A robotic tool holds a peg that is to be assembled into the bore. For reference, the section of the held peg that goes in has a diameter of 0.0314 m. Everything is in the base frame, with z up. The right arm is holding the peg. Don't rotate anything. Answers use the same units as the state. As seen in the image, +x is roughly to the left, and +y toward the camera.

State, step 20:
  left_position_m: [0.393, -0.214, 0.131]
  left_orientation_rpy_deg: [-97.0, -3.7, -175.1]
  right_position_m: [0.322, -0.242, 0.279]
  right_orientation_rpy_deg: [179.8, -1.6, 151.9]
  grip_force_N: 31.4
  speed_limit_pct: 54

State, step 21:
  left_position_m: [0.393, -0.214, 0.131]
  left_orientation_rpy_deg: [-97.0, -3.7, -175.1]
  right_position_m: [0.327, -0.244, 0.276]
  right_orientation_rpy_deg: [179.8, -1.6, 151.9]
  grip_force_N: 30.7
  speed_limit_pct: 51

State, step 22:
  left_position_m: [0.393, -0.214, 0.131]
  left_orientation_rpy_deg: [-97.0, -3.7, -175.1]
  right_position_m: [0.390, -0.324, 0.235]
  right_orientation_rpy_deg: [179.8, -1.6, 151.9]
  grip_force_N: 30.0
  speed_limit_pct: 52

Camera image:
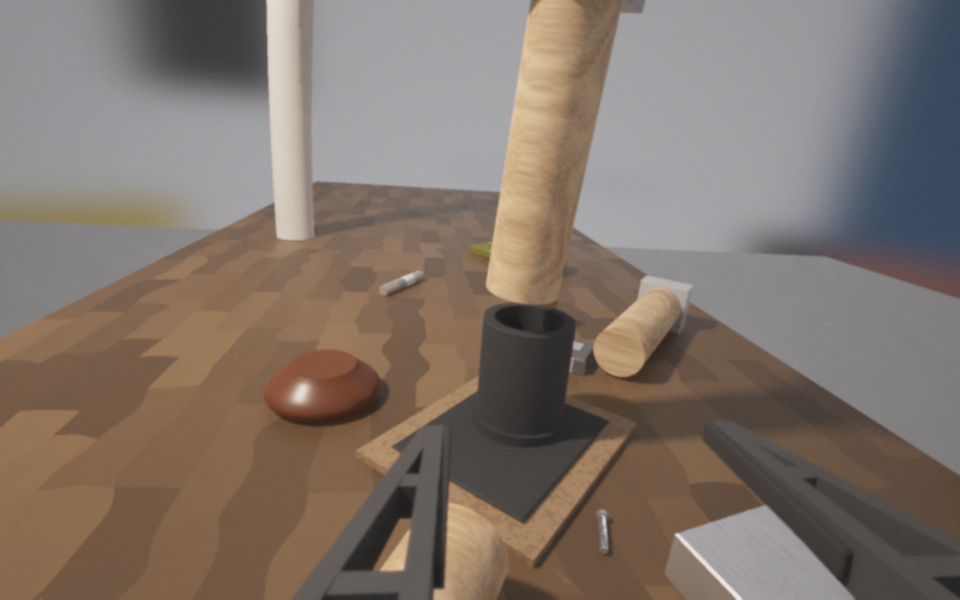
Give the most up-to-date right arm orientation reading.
[179.8, -1.6, 151.9]

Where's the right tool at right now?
[0.390, -0.324, 0.235]
